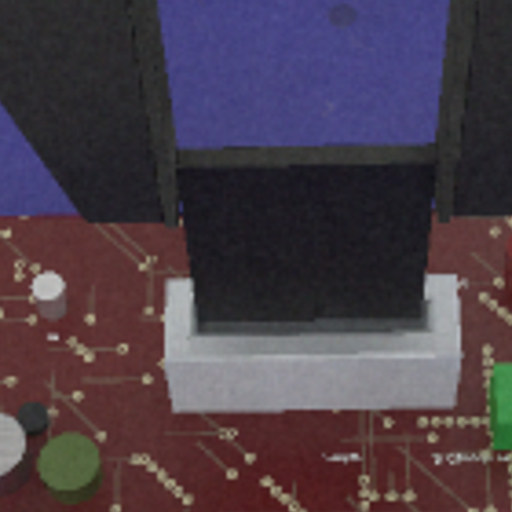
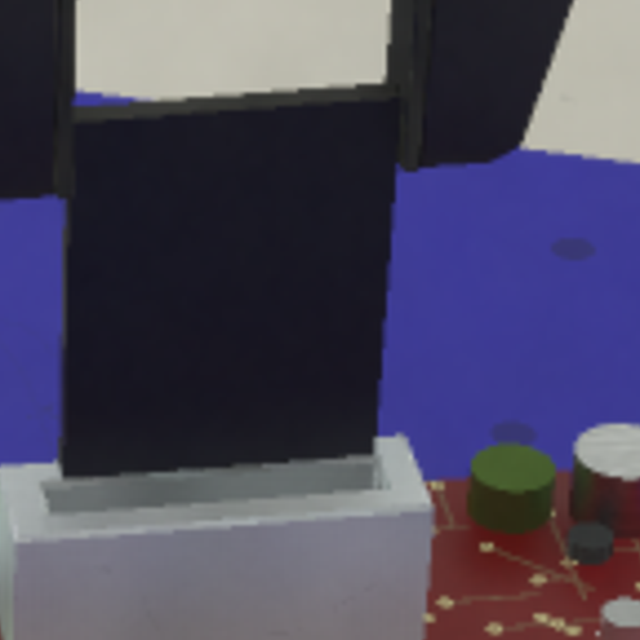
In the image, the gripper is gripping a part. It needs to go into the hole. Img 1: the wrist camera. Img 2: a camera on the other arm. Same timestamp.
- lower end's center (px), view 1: (309, 313)
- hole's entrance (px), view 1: (312, 315)
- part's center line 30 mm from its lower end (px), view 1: (306, 165)
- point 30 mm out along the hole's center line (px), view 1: (309, 171)
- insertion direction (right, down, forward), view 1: [0.02, 0.50, 0.87]
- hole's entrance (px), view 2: (212, 484)
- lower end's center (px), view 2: (216, 461)
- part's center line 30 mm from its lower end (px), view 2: (232, 124)
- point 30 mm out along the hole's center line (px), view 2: (229, 149)
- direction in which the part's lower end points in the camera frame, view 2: [0.06, 0.80, 0.60]
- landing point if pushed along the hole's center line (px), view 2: (215, 480)
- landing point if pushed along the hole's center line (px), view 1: (309, 320)
